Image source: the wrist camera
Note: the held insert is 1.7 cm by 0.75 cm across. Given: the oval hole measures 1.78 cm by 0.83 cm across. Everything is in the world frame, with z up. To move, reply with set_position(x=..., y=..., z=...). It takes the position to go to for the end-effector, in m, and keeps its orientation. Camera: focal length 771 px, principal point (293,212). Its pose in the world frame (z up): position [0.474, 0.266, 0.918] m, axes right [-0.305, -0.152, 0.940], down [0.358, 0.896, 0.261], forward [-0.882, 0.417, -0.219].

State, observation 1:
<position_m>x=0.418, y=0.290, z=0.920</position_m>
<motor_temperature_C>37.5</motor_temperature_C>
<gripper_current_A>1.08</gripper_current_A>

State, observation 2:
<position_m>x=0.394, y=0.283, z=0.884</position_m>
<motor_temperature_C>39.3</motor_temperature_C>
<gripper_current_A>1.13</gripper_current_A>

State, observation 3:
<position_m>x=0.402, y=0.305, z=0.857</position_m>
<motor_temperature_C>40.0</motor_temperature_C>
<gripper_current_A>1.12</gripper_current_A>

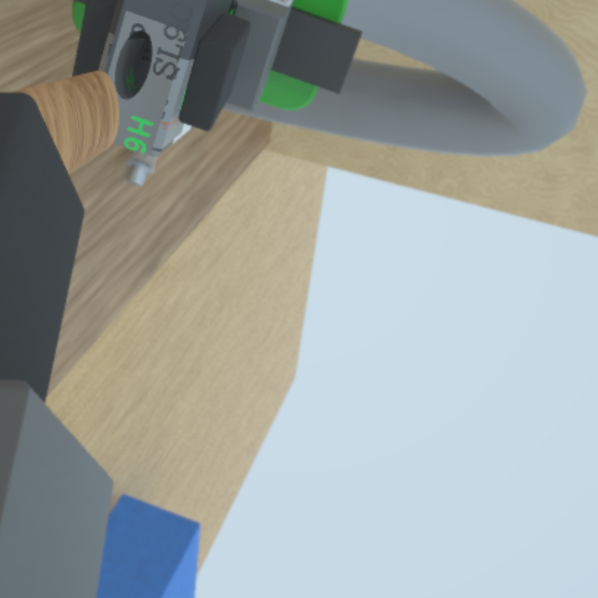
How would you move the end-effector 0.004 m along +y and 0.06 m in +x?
set_position(x=0.462, y=0.309, z=0.857)
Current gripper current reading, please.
1.12 A
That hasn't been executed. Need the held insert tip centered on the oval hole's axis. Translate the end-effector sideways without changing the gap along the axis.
set_position(x=0.401, y=0.297, z=0.856)
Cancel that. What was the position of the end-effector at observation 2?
x=0.394, y=0.283, z=0.884
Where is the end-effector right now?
x=0.402, y=0.305, z=0.857
